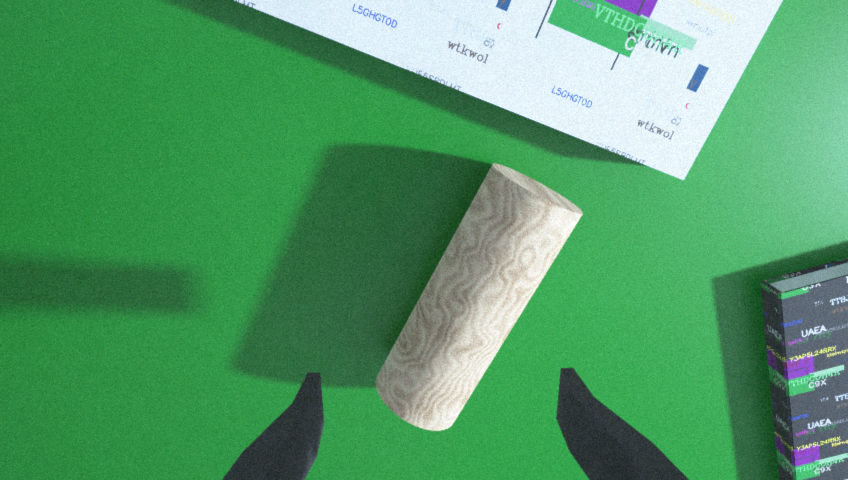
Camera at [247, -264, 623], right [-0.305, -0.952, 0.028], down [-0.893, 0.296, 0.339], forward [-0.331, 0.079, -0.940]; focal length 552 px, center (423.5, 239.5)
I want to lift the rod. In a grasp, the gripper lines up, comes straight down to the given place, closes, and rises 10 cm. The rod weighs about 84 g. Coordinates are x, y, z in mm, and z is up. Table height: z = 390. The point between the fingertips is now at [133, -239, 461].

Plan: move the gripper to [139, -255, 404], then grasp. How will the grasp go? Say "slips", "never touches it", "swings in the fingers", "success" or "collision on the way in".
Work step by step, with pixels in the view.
Open fingertips: [372, 297] and [559, 294]
Their height above the table: 14 mm
Way in: clear.
The fingers overlap it by 27 mm from their tips.
Width at the pads: 54 mm
Once gripped, the pads press on it about 10° from head-on.
Weight: about 84 g
Center of mass: [472, 299], 2 mm horizontally from the middle of where it's gripped
The pads can hold that.
Answer: success
